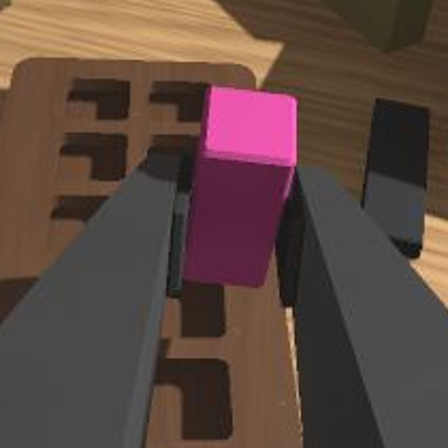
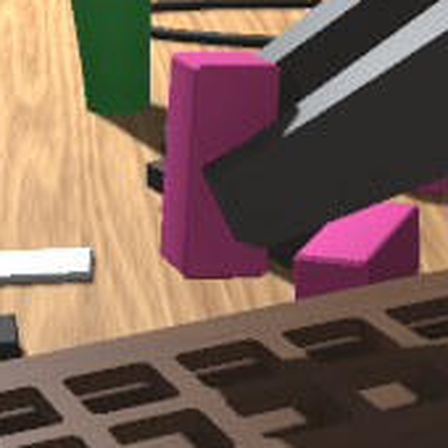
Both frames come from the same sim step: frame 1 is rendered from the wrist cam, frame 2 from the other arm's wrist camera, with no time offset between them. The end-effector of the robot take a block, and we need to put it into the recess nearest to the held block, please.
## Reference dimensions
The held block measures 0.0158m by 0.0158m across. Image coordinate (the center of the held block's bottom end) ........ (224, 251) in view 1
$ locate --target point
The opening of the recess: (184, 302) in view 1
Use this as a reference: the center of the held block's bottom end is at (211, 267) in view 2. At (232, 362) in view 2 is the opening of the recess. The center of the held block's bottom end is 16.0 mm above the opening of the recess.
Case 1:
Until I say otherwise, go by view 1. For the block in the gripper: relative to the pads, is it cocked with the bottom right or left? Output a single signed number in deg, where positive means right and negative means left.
-2
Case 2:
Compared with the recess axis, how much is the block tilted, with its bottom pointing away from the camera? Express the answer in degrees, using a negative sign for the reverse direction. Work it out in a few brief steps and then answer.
Bottom at (224, 251)
30 mm back along its center line: (243, 155)
If it were straight, that would be at (238, 138)
The difference has a component of 14.7 px toward the camera
At about 3.84 px/mm, that's 14.7 / 3.84 = 3.8 mm
Its back end leans asin(3.8 / 30) = 7° that way, so its bottom points away from the camera
So: 7
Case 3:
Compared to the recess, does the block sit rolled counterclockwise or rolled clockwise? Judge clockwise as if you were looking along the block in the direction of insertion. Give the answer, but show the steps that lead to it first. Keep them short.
Across its bottom, its midline runs from (189, 247) to (260, 255)
Matched to the recess, that would run from (189, 250) to (259, 252)
So it's rolled about 6° clockwise
So: Clockwise
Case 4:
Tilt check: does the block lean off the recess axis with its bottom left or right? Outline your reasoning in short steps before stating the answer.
Bottom at (224, 251)
30 mm back along its center line: (243, 155)
If it were straight, that would be at (238, 138)
The difference has a component of 6.8 px right
At about 5.7 px/mm, that's 6.8 / 5.7 = 1.2 mm
Its back end leans asin(1.2 / 30) = 2° that way, so its bottom points left
So: Left
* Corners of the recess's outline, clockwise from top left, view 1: (143, 270), (223, 270), (227, 337), (142, 337)
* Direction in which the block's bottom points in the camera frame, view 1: [-0.12, 0.71, 0.70]
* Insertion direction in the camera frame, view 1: [-0.09, 0.80, 0.60]
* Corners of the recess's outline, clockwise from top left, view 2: (170, 355), (254, 337), (297, 370), (210, 390)
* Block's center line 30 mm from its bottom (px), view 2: (222, 106)
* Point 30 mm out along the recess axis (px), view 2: (225, 205)
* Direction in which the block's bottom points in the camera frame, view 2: [-0.04, 0.98, 0.17]
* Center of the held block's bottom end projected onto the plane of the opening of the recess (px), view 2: (216, 348)
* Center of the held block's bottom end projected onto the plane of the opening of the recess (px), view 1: (218, 303)
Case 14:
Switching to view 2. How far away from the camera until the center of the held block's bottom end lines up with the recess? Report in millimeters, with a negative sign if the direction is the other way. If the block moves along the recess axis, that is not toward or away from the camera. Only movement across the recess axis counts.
-6.5
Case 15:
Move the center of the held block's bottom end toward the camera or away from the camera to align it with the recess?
Toward
